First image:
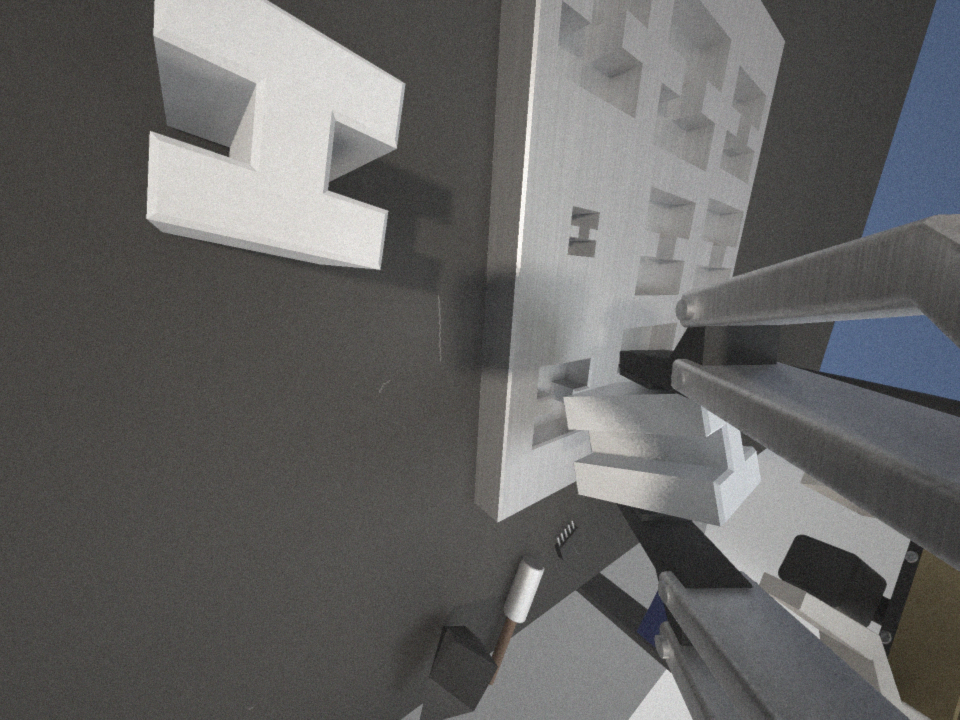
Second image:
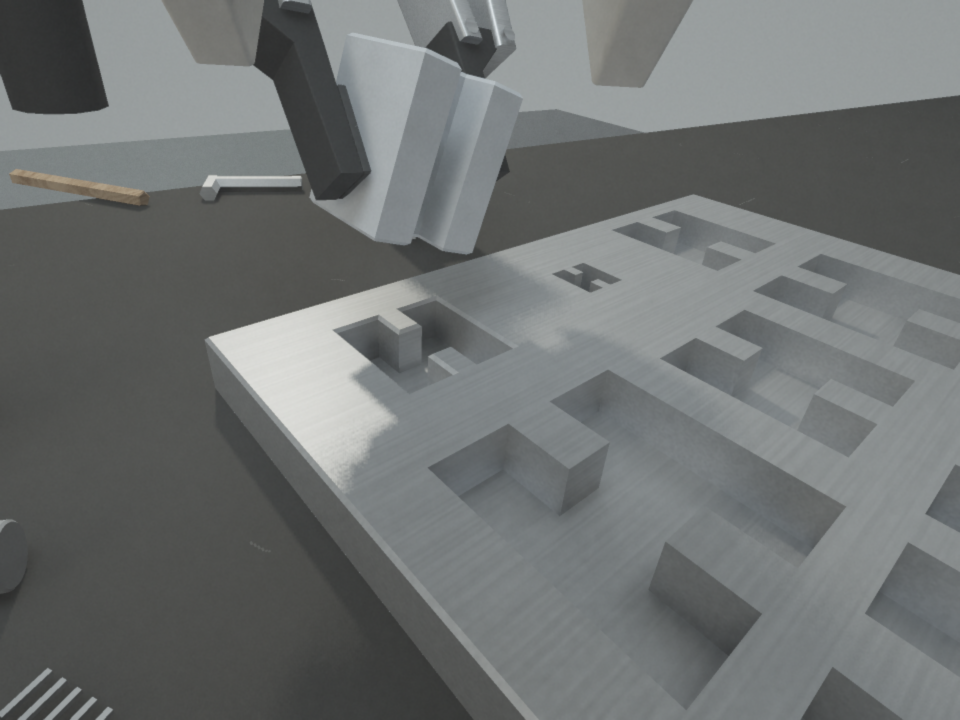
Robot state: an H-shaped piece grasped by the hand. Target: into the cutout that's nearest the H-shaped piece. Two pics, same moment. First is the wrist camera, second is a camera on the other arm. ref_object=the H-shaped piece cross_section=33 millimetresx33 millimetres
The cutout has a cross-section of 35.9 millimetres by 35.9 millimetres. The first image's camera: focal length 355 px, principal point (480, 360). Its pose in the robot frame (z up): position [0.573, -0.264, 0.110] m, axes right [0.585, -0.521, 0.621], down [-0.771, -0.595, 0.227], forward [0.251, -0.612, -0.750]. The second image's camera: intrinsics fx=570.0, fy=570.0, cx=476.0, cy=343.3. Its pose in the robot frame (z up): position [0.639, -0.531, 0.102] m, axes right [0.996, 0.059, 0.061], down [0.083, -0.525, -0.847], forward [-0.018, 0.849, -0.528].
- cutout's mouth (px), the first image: (564, 401)
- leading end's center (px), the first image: (596, 433)
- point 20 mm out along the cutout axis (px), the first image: (603, 416)
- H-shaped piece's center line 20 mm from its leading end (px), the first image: (650, 437)
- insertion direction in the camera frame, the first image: [-0.62, -0.23, 0.75]
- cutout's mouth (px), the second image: (424, 337)
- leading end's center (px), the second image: (390, 228)
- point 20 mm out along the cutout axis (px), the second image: (425, 273)
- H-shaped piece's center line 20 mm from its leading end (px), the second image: (410, 156)
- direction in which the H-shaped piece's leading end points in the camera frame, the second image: [-0.32, 0.89, 0.32]
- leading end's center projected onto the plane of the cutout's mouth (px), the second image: (392, 315)
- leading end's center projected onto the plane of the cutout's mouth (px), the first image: (540, 408)
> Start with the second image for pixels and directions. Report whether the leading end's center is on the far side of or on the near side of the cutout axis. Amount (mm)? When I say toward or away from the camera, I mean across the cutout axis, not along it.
12.8 mm to the far side
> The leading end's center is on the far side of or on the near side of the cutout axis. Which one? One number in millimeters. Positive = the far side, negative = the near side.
+12.8
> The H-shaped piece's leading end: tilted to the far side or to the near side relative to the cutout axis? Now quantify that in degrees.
11 deg to the near side
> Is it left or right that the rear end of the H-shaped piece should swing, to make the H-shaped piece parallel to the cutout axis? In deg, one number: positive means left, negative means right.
+16
